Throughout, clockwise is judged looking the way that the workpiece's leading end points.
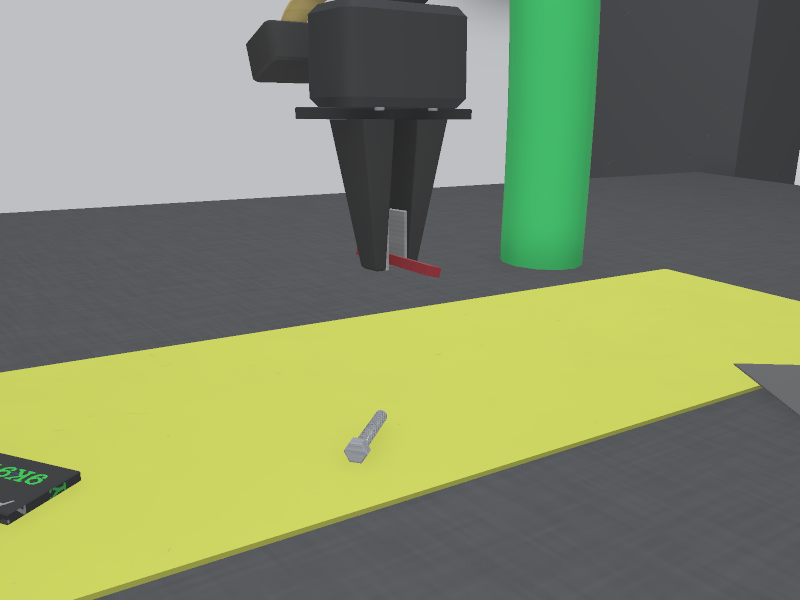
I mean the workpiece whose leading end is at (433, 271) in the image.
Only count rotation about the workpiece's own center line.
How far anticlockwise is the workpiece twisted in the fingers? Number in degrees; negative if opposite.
14.5
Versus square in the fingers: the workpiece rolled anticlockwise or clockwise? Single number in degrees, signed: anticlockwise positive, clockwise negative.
14.5
